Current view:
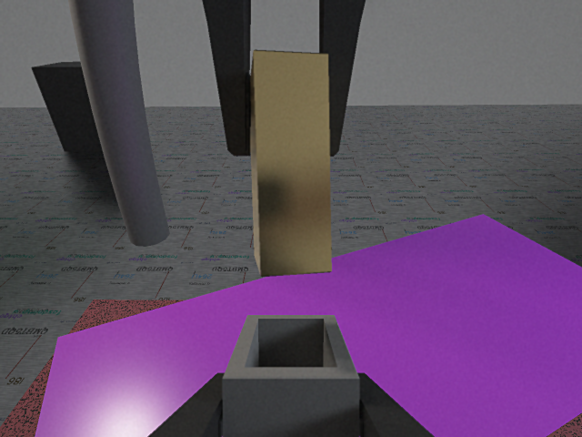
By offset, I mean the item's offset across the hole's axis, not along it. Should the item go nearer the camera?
Yes

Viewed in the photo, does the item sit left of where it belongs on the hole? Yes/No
Yes

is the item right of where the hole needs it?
no

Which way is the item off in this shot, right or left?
It's off to the left.
